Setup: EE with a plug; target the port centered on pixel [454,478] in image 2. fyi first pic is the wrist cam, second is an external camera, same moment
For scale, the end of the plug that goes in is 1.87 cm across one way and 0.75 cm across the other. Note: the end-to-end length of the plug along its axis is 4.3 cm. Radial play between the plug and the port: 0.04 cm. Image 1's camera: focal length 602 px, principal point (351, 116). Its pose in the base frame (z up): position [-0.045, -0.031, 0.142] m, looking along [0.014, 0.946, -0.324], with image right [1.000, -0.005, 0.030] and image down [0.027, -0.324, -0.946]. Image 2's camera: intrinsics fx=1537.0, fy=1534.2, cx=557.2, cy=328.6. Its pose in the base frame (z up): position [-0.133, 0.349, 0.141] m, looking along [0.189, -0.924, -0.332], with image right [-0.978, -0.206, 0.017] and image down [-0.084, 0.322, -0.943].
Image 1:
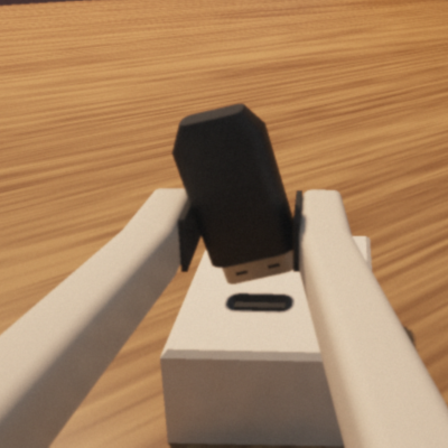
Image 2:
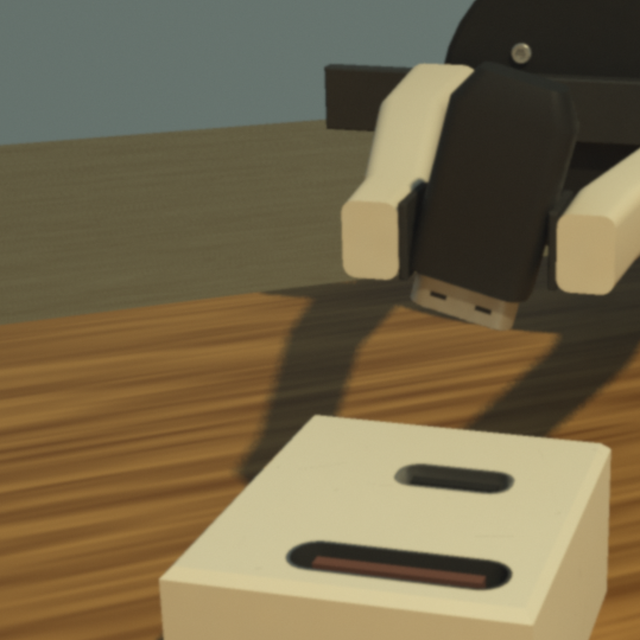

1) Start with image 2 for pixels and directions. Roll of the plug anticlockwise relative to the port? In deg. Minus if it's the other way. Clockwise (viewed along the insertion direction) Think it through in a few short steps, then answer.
Across its leading end, its midline runs from (411, 295) to (511, 327)
Matched to the port, that would run from (412, 294) to (511, 328)
So it's rolled about 2° anticlockwise
Final answer: 2

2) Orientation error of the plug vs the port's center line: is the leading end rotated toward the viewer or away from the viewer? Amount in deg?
away, 3 deg

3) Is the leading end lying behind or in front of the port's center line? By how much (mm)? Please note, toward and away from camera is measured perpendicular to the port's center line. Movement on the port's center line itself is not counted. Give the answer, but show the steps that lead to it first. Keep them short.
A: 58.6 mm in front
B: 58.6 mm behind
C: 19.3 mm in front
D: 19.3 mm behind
Image 2: leading end at (461, 311), port at (454, 478)
Image 1: leading end at (262, 270), port at (259, 302)
Let g be the gap along the axis, d the offset away from image 2's camera, and s the offset to the right in image 2
s ≈ 1.4 mm
In image 2 it looks 29.4 mm out along the axis: 0.91 g + 0.42 d = 29.4
In image 1 it looks 7.7 mm out along the axis: 0.81 g - 0.58 d - 0.07 s = 7.7
Solving: g = 23.4 mm, d = 19.3 mm
Final answer: D

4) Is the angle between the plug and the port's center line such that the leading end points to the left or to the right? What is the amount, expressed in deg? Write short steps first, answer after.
Leading end at (461, 311)
30 mm back along its center line: (504, 152)
If it were straight, that would be at (460, 144)
The difference has a component of 43.3 px to the right
At about 5.91 px/mm, that's 43.3 / 5.91 = 7.3 mm
Its tail end leans asin(7.3 / 30) = 14° that way, so its leading end points to the left
Final answer: left, 14 deg

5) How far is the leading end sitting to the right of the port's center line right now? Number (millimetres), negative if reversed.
1.4

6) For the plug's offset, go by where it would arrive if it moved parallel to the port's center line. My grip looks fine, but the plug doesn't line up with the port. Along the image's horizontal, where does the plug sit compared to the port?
To the right of it.
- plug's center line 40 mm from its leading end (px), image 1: (216, 127)
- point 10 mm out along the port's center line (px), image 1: (259, 273)
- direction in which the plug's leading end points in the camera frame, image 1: [0.22, 0.92, 0.33]
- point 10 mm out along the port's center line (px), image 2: (454, 424)
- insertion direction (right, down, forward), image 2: [-0.02, 0.94, 0.33]
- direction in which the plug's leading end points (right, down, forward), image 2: [-0.26, 0.90, 0.36]
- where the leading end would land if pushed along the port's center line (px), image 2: (462, 433)
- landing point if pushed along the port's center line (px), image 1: (264, 346)

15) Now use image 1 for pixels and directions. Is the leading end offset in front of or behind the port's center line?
in front
